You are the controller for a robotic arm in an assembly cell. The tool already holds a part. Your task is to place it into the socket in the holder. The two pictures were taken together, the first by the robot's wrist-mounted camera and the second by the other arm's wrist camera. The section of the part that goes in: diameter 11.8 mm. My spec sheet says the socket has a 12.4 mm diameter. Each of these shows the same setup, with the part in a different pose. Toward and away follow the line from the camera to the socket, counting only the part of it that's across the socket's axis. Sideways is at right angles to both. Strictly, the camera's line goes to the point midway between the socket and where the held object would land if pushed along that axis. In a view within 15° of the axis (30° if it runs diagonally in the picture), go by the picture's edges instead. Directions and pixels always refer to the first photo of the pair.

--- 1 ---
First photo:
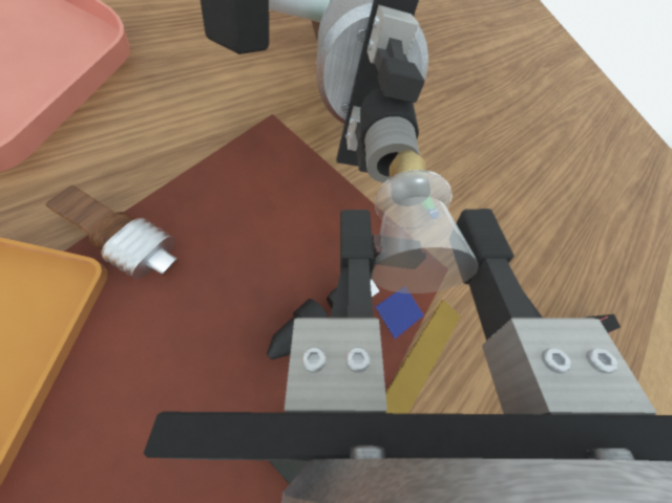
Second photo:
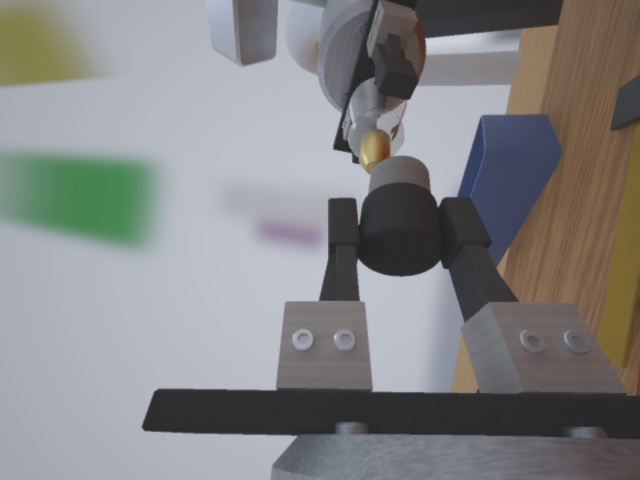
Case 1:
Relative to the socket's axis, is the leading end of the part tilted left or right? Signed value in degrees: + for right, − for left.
+1
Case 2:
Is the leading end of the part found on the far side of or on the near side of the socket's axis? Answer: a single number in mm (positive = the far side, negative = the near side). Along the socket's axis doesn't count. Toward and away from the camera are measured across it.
-7.7

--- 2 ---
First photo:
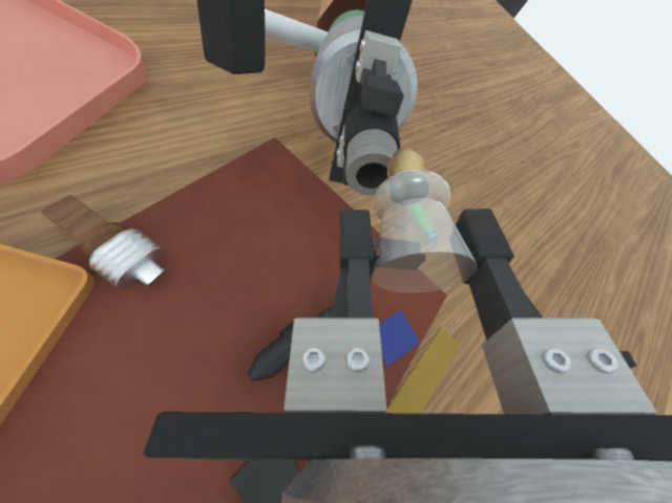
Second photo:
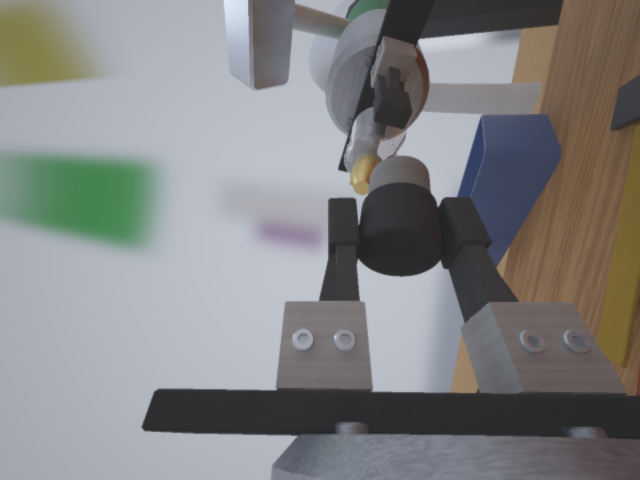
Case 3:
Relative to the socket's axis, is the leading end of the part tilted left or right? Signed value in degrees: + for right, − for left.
-1
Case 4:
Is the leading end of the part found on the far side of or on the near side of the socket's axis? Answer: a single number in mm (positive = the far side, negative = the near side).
-8.5

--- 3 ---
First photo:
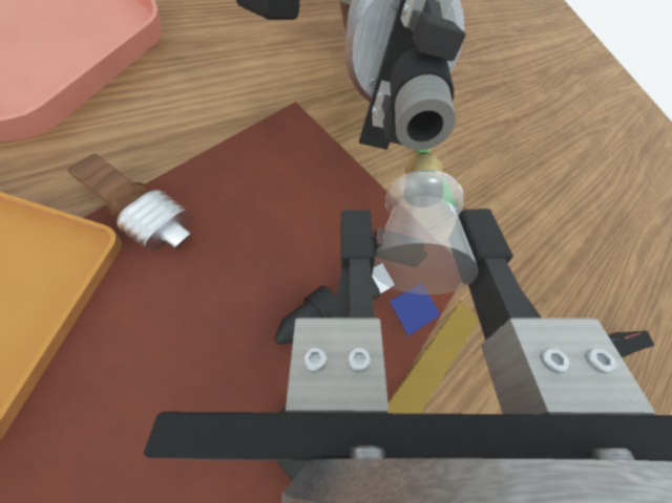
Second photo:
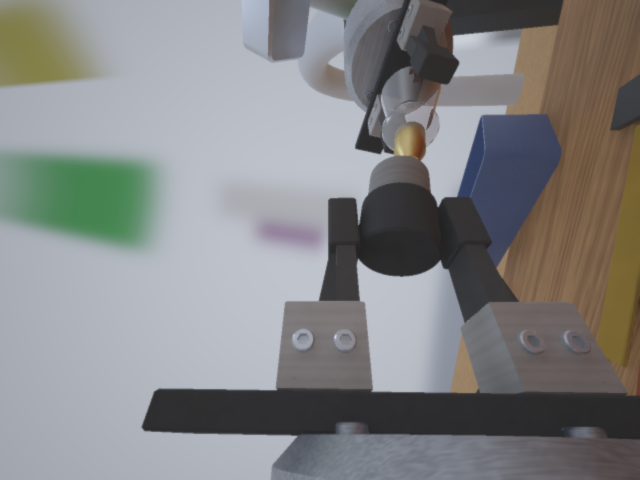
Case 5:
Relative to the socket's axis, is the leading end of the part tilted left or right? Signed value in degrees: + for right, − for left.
+5
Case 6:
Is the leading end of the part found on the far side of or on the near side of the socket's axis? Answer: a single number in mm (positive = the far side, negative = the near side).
+3.8

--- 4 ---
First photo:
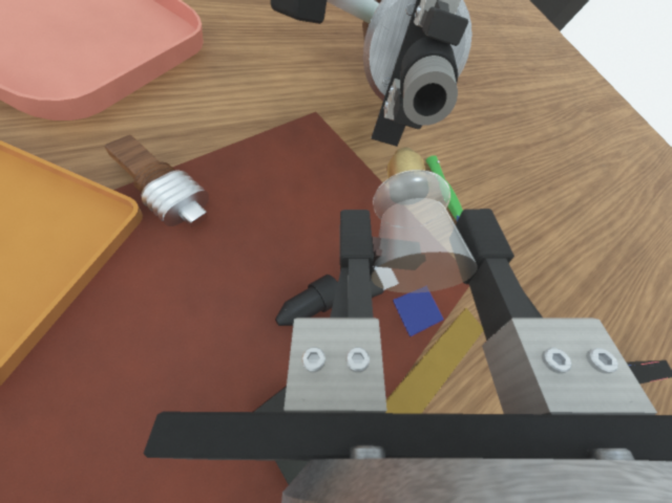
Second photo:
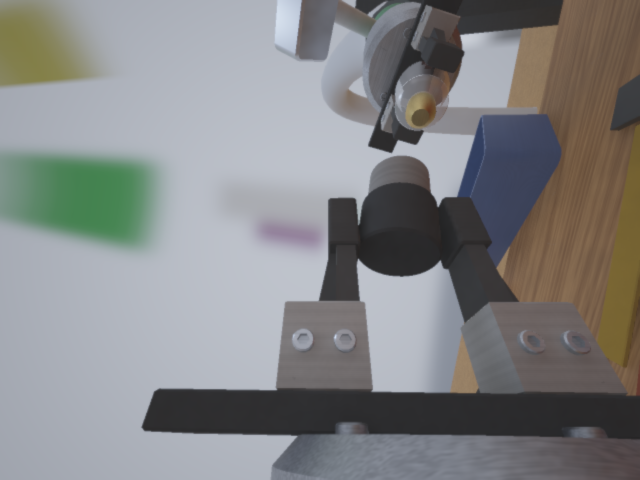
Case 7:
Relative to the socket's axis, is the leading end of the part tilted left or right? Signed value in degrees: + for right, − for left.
-7
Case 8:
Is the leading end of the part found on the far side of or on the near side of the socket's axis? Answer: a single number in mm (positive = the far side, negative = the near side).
+2.3
